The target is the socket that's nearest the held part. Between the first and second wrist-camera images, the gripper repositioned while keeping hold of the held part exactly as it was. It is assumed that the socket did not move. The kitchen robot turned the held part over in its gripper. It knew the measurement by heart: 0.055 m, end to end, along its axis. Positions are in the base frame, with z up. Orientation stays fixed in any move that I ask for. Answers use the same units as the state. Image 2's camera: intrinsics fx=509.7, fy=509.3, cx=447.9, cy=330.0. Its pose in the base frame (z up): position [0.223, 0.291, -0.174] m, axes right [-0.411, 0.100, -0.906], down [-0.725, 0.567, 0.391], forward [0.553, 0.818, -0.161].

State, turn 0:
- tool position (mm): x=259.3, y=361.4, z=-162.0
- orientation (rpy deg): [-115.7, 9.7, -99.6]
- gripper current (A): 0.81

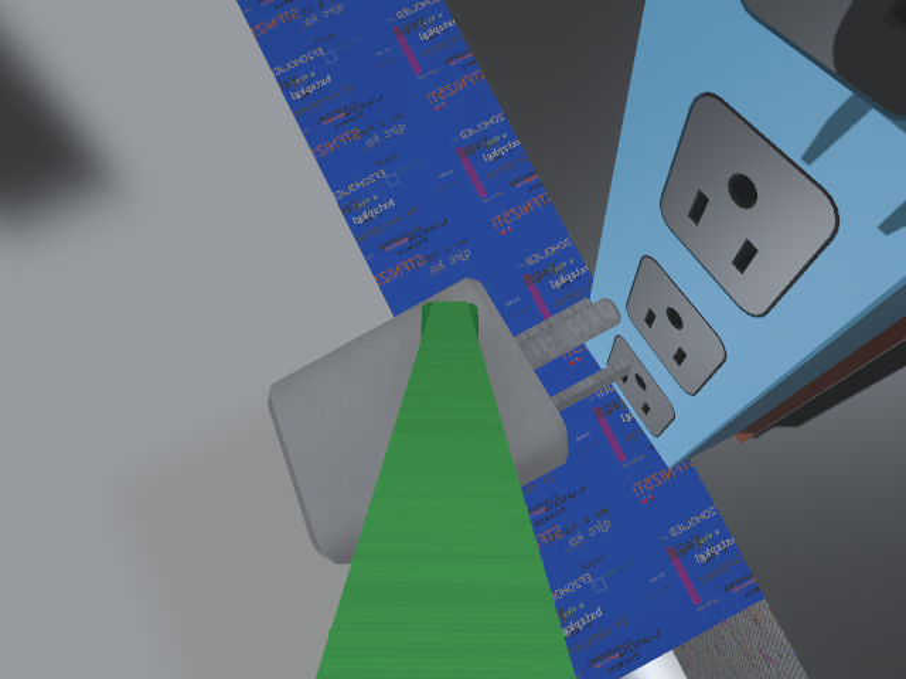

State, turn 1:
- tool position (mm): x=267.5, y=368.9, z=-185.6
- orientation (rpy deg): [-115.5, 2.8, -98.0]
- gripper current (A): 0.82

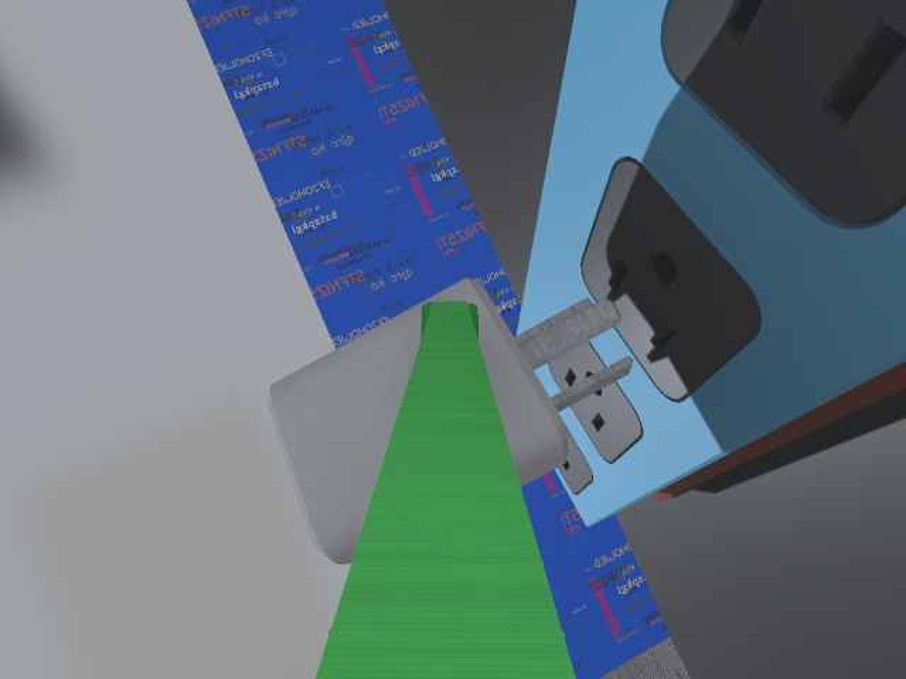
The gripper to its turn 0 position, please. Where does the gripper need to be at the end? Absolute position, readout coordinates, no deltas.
x=259.3, y=361.4, z=-162.0

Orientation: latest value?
[-115.5, 2.8, -98.0]

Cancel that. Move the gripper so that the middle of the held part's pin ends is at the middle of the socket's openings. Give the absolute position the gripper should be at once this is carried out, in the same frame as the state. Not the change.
x=266.0, y=360.8, z=-189.9

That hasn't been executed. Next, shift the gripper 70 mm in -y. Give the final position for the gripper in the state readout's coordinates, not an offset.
x=267.5, y=298.9, z=-185.6
